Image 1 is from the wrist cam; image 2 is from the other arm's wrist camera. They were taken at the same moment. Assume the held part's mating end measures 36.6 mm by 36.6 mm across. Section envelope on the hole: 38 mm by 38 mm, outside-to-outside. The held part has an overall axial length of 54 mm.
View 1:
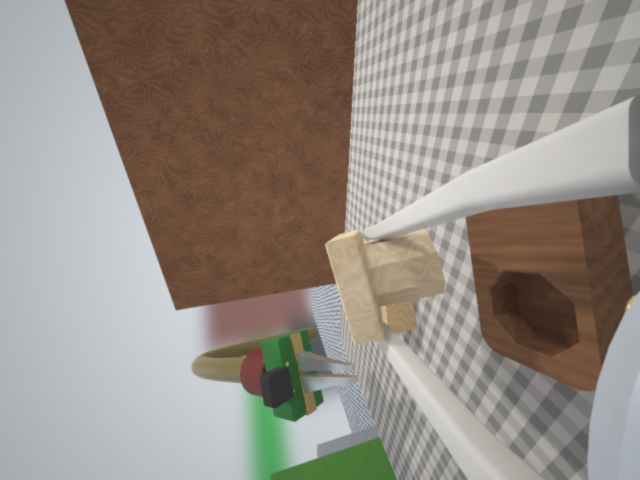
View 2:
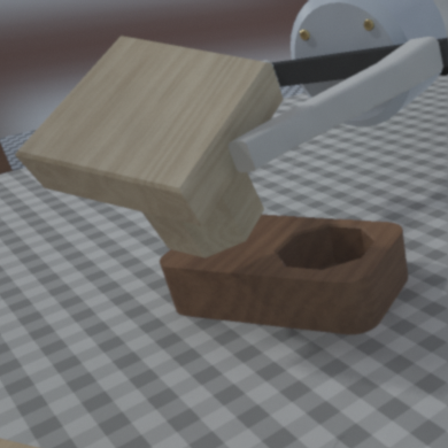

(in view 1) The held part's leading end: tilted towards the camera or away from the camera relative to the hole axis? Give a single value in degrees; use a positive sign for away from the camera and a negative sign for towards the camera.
-27
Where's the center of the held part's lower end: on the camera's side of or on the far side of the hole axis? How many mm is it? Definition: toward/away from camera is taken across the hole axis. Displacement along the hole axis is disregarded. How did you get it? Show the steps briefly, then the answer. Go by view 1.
View 1: leading end at (432, 259), hole at (526, 311)
View 2: leading end at (211, 214), hole at (325, 245)
Let g be the gap along the axis, d the offset away from view 1's camera, and s the offset downward in view 1
s ≈ -35.2 mm
In view 1 it looks 27.5 mm out along the axis: 0.65 g + 0.75 d + 0.13 s = 27.5
In view 2 it looks 18.6 mm out along the axis: 0.9 g - 0.42 d - 0.1 s = 18.6
Solving: g = 26.1 mm, d = 20.1 mm
=> 20.1 mm to the far side
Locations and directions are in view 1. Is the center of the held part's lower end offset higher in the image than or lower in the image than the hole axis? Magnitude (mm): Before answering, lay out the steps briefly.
Leading end at (432, 259), hole at (526, 311)
Gap along the axis ≈ 26.1 mm
Pushed straight in, it lands at (468, 253)
Its miss has a component of 68.3 px up in the image
Scale that way ≈ 1.94 px/mm
Offset = 68.3 / 1.94 = 35.2 mm
=> 35.2 mm higher
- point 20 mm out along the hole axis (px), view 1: (493, 319)
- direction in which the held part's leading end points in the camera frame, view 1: [0.94, -0.27, -0.21]
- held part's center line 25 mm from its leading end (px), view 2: (184, 168)
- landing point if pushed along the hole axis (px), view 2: (228, 274)
